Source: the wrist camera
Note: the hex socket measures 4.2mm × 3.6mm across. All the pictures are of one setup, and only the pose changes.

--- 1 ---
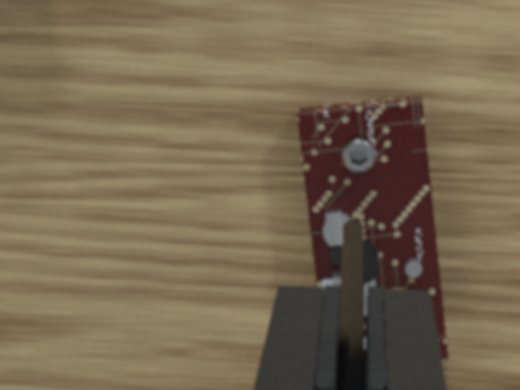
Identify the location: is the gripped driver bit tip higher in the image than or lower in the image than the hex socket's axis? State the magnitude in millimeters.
Higher, 2 mm
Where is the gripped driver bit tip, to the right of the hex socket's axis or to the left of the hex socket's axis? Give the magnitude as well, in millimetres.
Left, 1 mm
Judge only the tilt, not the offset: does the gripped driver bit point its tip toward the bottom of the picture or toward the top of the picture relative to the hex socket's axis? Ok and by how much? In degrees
Up, 1°
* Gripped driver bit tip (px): (353,228)
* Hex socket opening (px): (358,156)

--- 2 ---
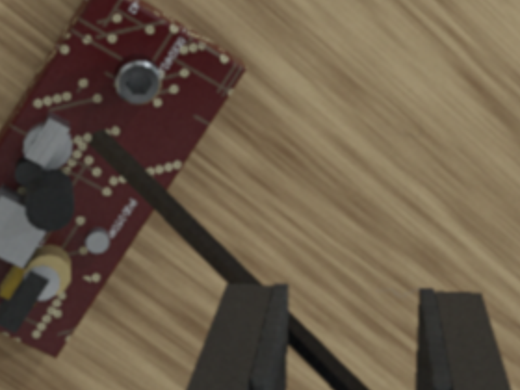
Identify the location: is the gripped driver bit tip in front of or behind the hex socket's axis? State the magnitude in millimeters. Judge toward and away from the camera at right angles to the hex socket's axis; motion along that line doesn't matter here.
Behind, 3 mm
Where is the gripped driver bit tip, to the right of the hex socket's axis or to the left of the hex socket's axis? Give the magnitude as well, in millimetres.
Left, 8 mm
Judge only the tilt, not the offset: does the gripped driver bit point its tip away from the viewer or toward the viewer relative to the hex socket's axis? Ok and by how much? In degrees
Toward, 20°
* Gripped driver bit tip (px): (98,138)
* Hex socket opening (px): (139,83)

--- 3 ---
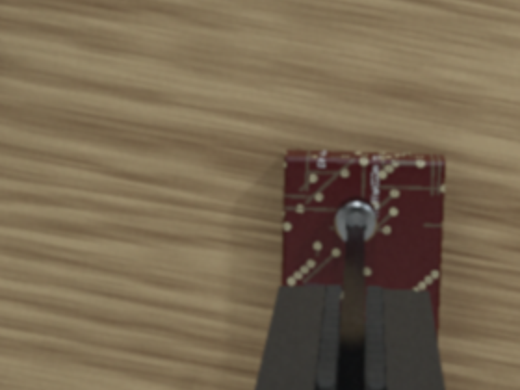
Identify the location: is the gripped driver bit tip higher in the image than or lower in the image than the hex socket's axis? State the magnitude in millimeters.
0 mm
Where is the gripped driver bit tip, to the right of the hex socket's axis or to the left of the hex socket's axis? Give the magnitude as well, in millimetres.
0 mm
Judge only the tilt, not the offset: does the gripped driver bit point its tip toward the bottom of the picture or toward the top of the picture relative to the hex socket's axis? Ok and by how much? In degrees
0°
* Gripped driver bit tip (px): (355,234)
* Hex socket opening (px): (356,223)

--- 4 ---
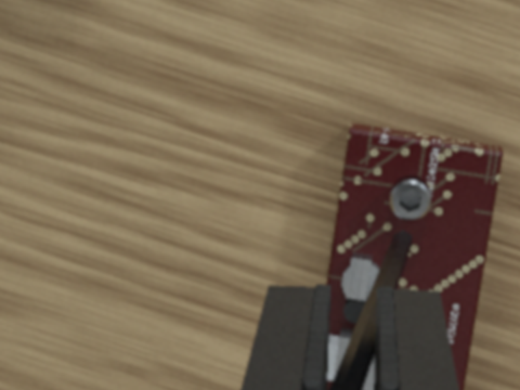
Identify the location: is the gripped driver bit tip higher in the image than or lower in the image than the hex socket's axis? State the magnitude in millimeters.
Lower, 3 mm
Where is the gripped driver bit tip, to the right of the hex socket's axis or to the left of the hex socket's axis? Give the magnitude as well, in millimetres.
Left, 1 mm
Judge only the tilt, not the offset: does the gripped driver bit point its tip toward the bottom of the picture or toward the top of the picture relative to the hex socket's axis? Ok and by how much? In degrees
0°
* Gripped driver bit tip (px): (403,239)
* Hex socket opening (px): (410,201)

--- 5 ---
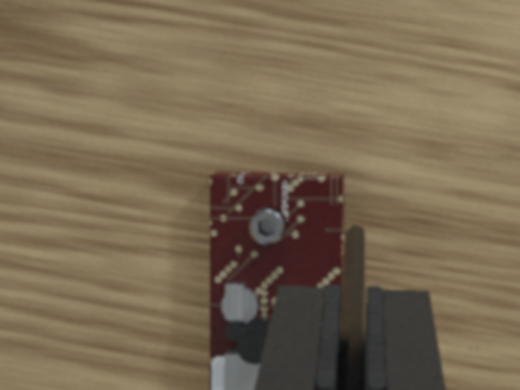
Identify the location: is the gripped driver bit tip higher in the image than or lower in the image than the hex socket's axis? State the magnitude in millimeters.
Higher, 6 mm
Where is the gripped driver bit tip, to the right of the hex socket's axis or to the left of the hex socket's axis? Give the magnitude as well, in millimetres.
Right, 21 mm
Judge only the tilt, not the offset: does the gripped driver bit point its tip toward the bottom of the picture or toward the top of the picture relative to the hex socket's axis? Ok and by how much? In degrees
Up, 6°
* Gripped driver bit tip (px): (355,234)
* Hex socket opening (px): (266,227)

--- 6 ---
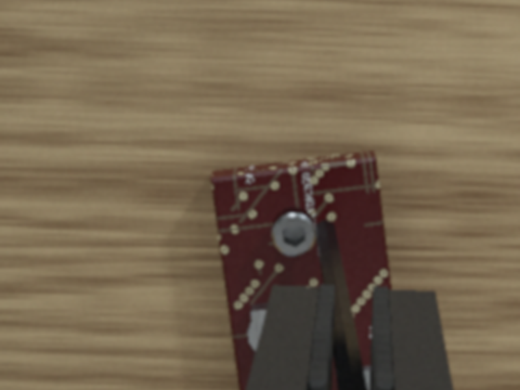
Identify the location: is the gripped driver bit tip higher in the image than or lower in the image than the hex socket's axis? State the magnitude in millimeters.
Higher, 1 mm
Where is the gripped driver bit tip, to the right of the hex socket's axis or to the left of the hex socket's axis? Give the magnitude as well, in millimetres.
Right, 5 mm
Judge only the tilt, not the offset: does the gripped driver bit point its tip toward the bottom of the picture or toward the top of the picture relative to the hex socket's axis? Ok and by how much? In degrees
Up, 2°
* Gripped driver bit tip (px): (325,229)
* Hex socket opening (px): (294,235)
